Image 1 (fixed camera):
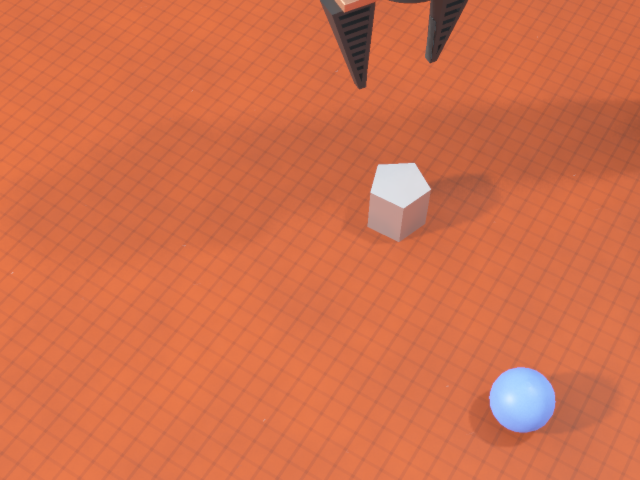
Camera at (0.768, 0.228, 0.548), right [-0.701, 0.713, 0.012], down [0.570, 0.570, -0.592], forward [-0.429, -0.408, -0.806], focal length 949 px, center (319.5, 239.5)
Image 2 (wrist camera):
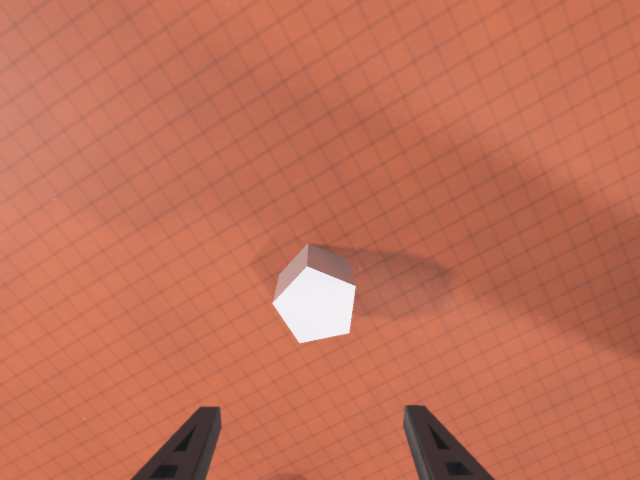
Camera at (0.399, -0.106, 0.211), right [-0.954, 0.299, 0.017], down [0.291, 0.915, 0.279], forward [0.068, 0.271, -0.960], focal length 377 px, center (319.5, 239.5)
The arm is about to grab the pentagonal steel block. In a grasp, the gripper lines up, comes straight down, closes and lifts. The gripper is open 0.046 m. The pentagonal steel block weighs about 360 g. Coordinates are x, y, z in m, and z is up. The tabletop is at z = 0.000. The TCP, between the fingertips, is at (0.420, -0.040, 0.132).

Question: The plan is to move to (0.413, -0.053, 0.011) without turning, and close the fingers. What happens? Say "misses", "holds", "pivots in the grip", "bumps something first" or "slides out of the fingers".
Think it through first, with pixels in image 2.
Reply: Open fingertips: (276, 233) and (360, 234)
Their height above the table: 0.011 m
Way in: clear.
Between the pads: nothing. They close 0.005 m to the side of it.
Answer: misses

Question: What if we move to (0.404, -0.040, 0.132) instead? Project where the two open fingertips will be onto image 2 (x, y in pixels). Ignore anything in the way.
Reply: (283, 399) and (467, 398)

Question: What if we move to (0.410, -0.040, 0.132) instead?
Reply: (259, 406) and (442, 405)

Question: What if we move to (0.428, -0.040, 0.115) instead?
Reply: (209, 380) and (364, 380)

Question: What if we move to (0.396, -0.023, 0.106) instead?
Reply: (329, 379) and (469, 379)

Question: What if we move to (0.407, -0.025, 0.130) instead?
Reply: (290, 444) and (461, 442)

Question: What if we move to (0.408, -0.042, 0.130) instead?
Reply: (264, 392) and (443, 391)

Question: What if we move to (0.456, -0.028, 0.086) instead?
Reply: (173, 377) and (292, 377)

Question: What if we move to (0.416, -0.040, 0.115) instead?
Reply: (247, 371) and (401, 371)
